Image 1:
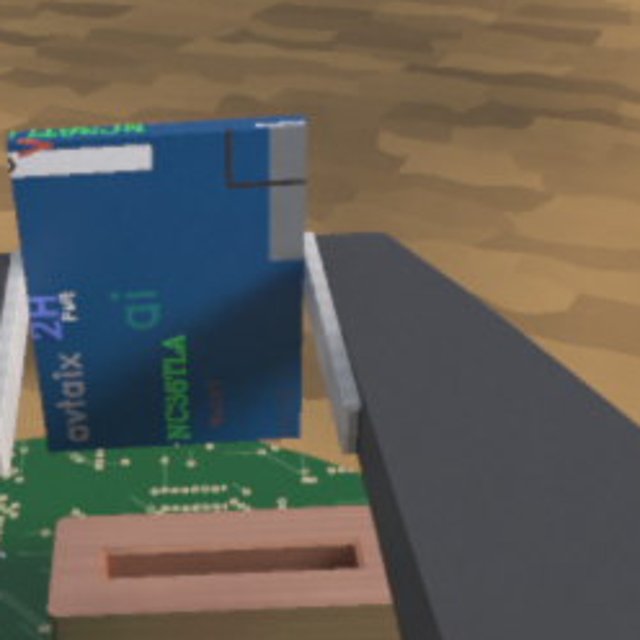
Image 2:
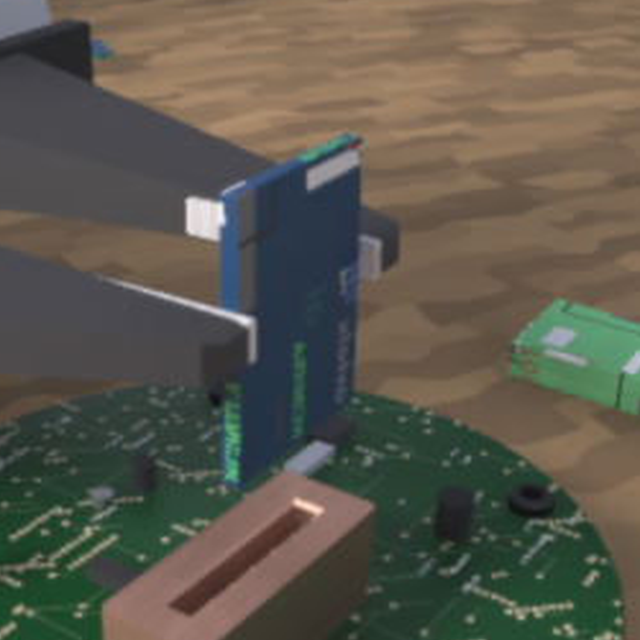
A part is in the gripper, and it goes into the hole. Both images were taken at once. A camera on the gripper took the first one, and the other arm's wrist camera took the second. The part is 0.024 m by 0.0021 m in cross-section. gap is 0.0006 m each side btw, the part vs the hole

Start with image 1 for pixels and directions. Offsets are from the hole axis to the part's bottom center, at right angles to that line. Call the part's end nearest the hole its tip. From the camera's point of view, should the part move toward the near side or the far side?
Toward the near side.
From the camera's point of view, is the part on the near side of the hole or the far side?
The far side.
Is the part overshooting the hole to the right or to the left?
left
